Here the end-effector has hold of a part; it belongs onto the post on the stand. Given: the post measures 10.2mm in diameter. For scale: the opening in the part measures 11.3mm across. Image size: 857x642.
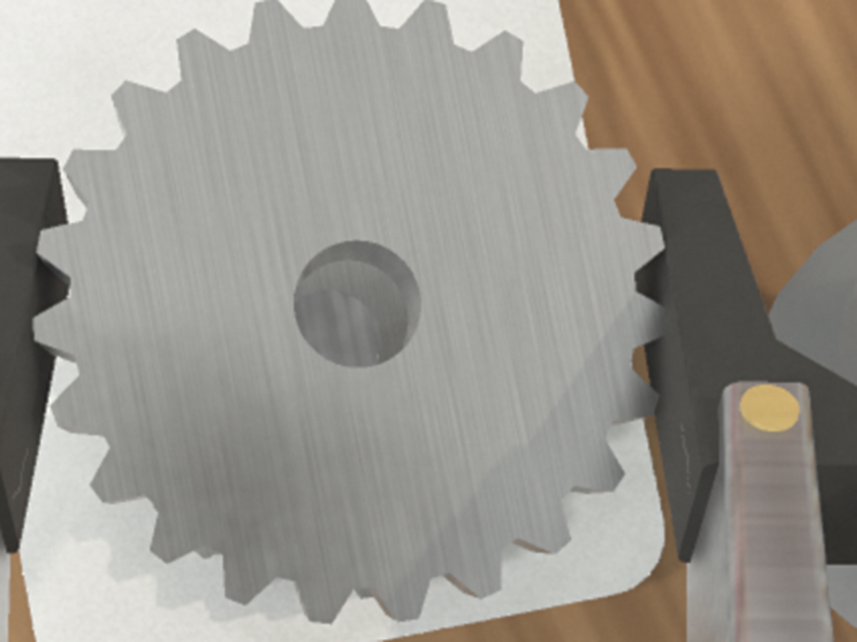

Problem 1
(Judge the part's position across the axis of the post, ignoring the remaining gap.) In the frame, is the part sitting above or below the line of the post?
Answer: Above
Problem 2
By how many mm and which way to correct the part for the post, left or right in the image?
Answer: 2.0 mm left
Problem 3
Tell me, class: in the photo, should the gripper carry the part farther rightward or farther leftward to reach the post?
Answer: It should carry it farther leftward.
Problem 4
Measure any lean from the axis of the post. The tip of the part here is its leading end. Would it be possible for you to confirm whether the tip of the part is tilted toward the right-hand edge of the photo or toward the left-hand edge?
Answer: It is tilted toward the left-hand edge.
